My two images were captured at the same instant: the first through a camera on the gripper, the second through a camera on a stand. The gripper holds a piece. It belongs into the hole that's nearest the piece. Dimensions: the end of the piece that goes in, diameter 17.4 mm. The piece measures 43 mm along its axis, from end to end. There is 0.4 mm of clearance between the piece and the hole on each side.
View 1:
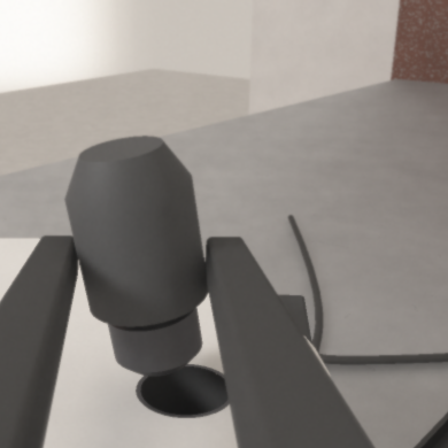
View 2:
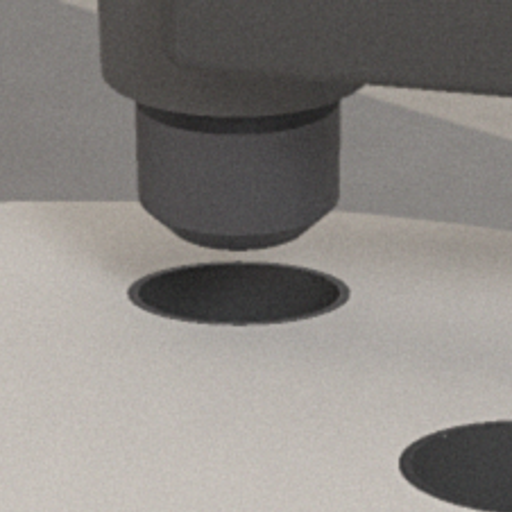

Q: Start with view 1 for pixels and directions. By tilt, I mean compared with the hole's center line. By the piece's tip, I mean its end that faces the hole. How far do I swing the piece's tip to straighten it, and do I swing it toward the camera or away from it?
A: 2°, toward the camera
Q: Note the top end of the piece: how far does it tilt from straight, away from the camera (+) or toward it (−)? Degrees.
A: -2°
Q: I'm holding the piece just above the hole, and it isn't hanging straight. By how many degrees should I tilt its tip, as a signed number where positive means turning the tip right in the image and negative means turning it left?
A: -8°
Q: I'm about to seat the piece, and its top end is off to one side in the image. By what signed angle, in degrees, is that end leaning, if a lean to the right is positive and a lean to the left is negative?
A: -8°
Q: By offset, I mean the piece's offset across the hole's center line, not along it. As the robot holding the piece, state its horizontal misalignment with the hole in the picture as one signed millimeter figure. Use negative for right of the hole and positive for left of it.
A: +4.9 mm
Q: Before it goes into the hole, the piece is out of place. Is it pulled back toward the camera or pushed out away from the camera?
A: Pulled back
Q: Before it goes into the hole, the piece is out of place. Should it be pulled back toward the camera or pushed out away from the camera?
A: Pushed out
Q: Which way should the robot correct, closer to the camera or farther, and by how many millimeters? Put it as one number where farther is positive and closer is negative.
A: +1.2 mm
